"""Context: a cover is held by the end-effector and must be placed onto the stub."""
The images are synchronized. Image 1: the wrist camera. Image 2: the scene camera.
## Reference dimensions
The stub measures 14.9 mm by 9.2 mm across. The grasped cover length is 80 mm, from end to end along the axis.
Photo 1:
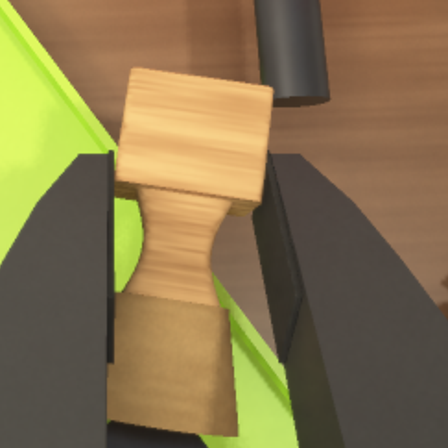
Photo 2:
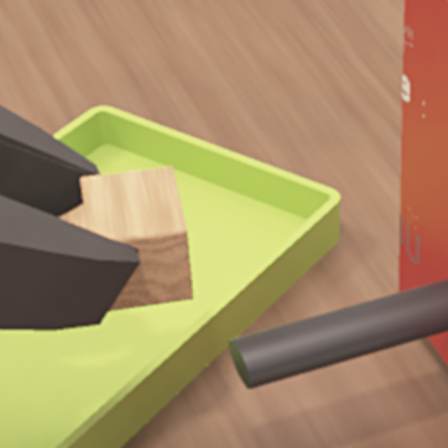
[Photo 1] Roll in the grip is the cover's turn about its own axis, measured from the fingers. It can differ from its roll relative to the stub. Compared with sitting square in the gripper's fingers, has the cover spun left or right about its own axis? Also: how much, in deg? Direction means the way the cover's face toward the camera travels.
0 deg
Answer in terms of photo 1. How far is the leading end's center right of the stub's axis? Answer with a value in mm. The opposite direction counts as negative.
-19.9
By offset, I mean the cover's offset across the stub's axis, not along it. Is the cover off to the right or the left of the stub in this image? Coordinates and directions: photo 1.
The left
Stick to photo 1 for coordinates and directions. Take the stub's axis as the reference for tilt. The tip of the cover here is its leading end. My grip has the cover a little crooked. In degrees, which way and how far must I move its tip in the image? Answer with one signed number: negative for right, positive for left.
11°
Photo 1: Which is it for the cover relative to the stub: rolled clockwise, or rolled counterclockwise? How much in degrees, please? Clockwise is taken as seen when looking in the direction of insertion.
0 deg
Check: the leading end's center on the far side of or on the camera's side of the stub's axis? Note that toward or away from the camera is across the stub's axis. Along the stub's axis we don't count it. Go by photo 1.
Camera's side
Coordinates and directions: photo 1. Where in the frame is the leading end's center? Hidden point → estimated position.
(196,92)
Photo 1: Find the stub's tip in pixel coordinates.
(296,101)
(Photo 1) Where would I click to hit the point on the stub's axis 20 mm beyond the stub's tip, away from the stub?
(305,191)
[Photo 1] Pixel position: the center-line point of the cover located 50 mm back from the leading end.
(161,361)
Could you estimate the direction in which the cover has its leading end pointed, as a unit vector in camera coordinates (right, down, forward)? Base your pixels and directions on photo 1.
[0.15, -0.96, 0.23]
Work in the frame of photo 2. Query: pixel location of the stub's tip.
(239,364)
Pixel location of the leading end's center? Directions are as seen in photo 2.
(183,232)
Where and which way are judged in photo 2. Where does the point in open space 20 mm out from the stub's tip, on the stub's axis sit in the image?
(154,388)
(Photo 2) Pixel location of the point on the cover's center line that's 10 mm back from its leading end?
(139,238)
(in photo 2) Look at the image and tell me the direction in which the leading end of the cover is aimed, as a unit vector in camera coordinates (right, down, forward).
[0.97, -0.15, 0.21]
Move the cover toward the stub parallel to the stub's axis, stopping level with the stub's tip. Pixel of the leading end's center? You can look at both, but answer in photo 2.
(197,228)
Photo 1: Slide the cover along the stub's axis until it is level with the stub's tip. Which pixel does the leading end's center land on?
(195,75)
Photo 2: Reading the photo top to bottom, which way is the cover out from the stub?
Toward the top
